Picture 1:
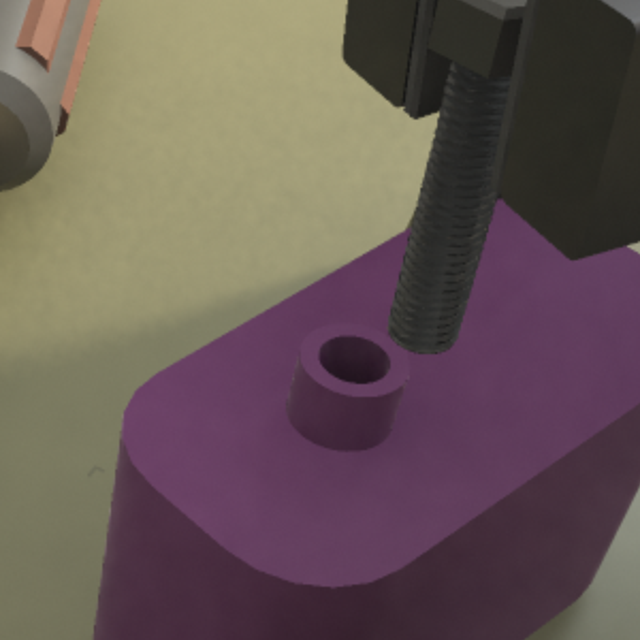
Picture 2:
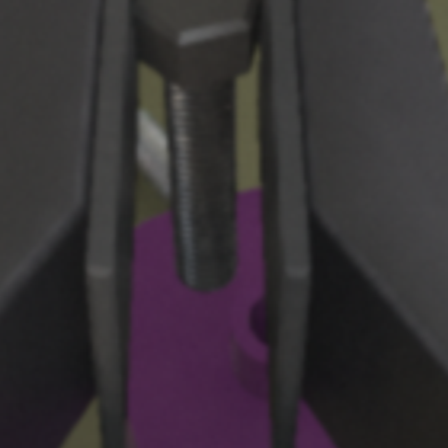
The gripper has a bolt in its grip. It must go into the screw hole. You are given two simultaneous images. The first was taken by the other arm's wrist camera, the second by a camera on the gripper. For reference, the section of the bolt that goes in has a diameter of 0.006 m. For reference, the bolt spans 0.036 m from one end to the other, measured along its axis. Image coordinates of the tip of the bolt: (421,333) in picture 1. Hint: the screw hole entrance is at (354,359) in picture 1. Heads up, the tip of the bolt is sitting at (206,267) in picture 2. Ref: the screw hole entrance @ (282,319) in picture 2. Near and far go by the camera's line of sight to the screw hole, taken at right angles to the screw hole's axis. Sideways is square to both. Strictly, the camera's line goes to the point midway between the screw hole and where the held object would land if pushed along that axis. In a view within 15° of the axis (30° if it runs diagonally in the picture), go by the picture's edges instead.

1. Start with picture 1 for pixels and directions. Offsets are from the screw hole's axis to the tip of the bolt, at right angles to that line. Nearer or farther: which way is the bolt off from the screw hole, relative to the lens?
Nearer
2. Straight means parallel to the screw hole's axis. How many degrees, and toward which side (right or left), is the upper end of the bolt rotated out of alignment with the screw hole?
2° to the left
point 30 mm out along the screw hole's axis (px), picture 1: (427,98)
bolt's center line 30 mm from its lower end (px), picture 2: (198,41)
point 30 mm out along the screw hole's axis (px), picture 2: (283,125)
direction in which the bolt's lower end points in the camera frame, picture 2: [0.03, 0.68, 0.73]
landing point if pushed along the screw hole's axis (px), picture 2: (209,322)
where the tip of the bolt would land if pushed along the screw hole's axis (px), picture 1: (397,408)
